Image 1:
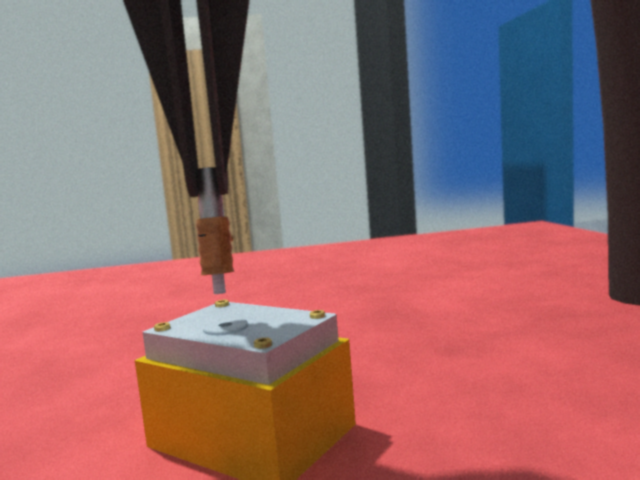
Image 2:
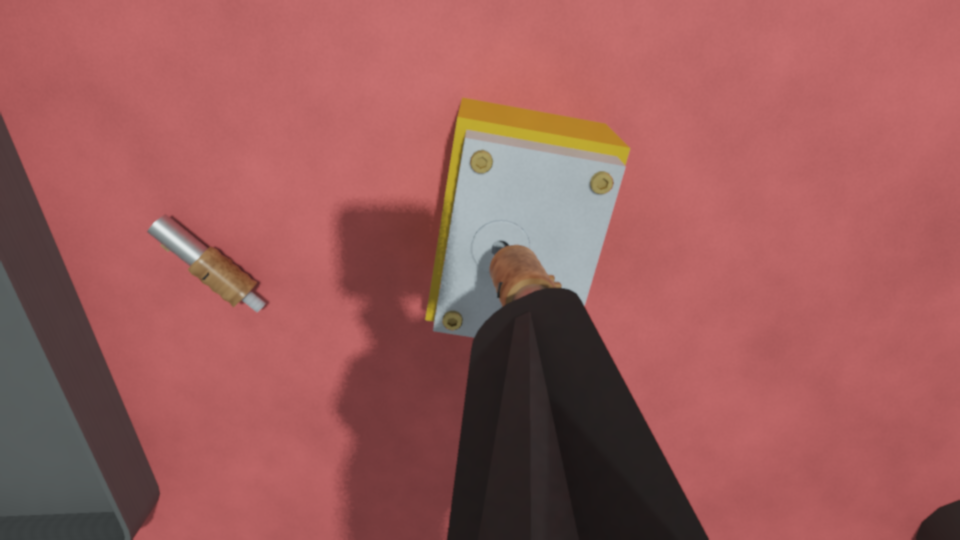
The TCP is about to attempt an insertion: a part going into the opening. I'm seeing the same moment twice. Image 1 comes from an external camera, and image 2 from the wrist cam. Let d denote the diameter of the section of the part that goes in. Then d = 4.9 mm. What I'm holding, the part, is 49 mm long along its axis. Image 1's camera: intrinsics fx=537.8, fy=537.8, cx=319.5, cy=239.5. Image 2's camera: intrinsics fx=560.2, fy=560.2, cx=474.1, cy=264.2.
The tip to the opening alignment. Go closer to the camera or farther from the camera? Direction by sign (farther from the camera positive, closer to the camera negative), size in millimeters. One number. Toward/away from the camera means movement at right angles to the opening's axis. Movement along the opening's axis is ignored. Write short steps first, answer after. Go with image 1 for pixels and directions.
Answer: Image 1: tip at (219, 293), opening at (225, 324)
Image 2: tip at (509, 258), opening at (500, 249)
Let g be the gap along the axis, d the offset away from image 1's camera, and s the offset to the right in image 1
s ≈ -0.9 mm
In image 1 it looks 12.1 mm out along the axis: 0.96 g + 0.29 d = 12.1
In image 2 it looks 2.1 mm across the axis (right is positive): 0.86 d + 0.51 s = 2.1
Solving: g = 11.7 mm, d = 3.0 mm
Answer: -3.0

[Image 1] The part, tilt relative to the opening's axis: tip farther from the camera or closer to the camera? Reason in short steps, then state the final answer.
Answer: If it were straight, the part would be seen about 77° from end-on
It's seen about 85° from end-on
Its rear end leans 85 - 77 = 8° farther from the camera, so its tip points closer to the camera
Answer: closer

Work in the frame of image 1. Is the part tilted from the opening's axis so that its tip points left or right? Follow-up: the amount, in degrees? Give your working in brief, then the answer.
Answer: Tip at (219, 293)
30 mm back along its center line: (212, 216)
If it were straight, that would be at (211, 217)
The difference has a component of 1.2 px right
At about 2.65 px/mm, that's 1.2 / 2.65 = 0.5 mm
Its rear end leans asin(0.5 / 30) = 1° that way, so its tip points left
Answer: left, 1 degree
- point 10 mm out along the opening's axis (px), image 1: (222, 299)
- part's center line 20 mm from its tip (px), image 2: (523, 286)
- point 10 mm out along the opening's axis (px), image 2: (501, 263)
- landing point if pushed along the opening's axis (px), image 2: (507, 241)
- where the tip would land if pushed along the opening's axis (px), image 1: (223, 322)
